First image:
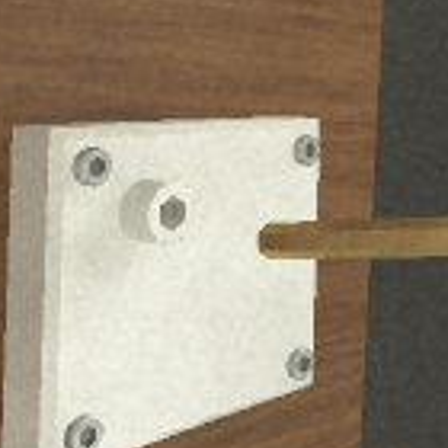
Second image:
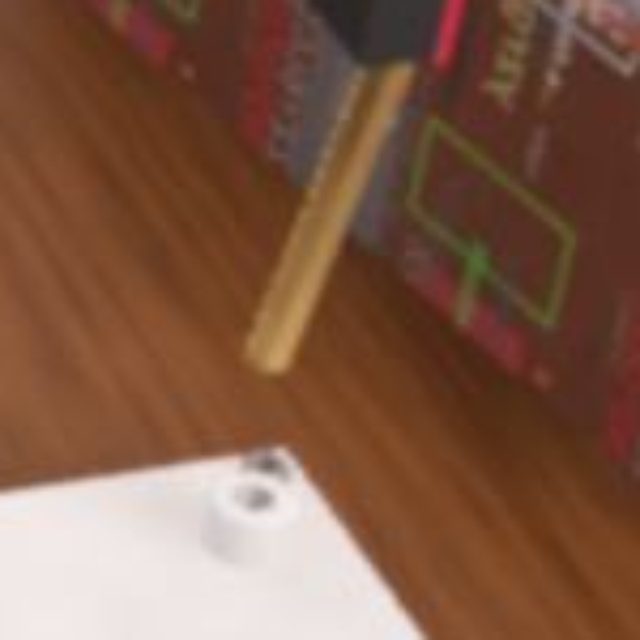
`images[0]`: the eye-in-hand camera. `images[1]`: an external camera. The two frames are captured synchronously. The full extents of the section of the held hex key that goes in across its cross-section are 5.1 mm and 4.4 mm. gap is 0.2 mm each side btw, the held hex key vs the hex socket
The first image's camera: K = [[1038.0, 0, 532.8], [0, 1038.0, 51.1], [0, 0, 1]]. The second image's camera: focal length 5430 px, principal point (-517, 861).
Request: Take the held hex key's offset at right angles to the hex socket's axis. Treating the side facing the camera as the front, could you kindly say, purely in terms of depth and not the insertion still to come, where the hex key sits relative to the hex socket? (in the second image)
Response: In front of it

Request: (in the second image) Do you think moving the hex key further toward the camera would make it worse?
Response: Yes

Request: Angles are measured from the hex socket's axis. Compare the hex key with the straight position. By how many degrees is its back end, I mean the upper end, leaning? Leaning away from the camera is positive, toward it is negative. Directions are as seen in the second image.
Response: -2°

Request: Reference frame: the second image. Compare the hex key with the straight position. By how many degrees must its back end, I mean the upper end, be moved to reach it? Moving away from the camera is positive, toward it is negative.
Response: +2°

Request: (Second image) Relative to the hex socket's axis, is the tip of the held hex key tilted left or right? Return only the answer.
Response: Left

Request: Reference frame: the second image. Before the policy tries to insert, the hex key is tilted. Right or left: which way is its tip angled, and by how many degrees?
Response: Left, 9 degrees

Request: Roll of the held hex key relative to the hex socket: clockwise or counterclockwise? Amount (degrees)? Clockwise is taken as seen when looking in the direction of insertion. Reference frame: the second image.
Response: Unclear from this view: probably between 5° clockwise and 23° counterclockwise. I'd look again from closer, or from another side.
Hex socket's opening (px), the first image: (172, 213)
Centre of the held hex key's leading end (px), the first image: (266, 240)
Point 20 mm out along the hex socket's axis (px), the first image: (272, 226)
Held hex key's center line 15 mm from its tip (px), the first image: (357, 238)
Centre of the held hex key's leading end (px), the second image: (265, 358)
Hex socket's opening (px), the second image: (252, 497)
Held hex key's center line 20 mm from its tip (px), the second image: (327, 211)
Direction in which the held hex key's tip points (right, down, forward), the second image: [-0.21, 0.68, 0.70]
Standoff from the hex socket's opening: 18.8 mm
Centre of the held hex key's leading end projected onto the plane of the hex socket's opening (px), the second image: (235, 501)
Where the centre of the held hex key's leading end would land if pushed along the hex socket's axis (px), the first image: (173, 228)
